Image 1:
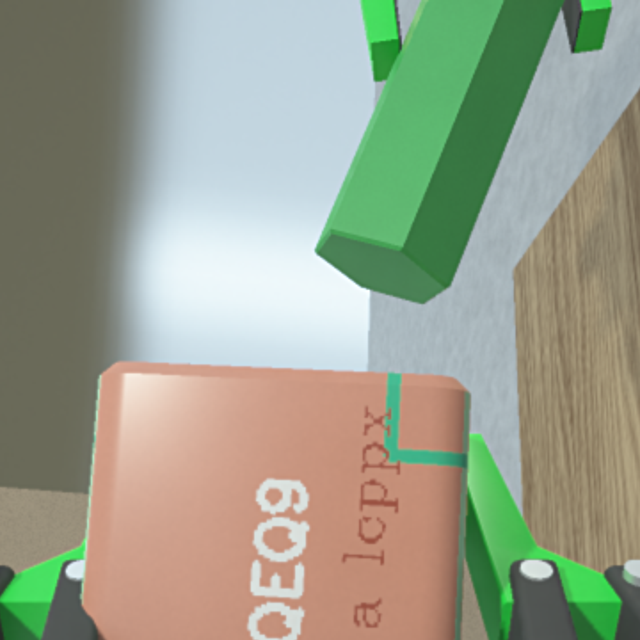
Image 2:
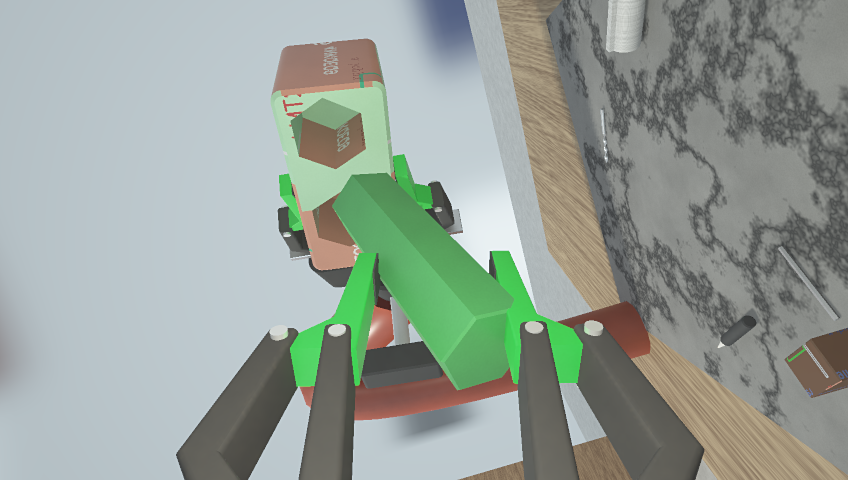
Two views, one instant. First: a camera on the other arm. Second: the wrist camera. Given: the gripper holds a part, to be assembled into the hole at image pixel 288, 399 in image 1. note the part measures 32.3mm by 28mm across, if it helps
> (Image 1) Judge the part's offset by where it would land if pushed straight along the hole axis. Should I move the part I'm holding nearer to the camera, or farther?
I should move it nearer.
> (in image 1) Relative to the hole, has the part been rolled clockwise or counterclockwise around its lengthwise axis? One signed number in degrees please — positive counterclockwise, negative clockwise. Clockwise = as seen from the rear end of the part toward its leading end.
17
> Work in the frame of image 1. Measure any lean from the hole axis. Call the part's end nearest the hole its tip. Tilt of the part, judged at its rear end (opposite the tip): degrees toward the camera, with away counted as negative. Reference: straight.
-4°
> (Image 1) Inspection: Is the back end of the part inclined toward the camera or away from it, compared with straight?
The back end is inclined 4° away from the camera.
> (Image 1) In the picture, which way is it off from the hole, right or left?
right
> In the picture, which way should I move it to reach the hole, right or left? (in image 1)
left
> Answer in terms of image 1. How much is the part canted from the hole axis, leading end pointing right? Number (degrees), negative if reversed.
-19
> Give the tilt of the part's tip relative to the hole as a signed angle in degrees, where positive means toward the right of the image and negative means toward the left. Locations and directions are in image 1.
-19°
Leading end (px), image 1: [378, 270]
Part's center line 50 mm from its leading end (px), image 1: [460, 73]
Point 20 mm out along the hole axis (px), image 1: [295, 287]
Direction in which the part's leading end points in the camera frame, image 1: [-0.38, 0.91, -0.15]
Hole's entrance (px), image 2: [345, 220]
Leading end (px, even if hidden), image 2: [366, 202]
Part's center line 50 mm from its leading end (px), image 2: [414, 260]
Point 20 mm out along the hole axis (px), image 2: [346, 244]
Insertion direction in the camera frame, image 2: [-0.15, -0.63, 0.76]
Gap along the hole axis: 32.9 mm
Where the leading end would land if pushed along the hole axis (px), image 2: [362, 164]
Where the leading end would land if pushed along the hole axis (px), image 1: [370, 422]
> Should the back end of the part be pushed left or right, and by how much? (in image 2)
Left, 18°
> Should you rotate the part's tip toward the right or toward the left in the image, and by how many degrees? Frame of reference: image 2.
Toward the right, 18°
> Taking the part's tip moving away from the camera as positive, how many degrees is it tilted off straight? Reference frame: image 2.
7°
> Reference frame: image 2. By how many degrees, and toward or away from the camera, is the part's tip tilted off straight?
7 degrees, away from the camera.
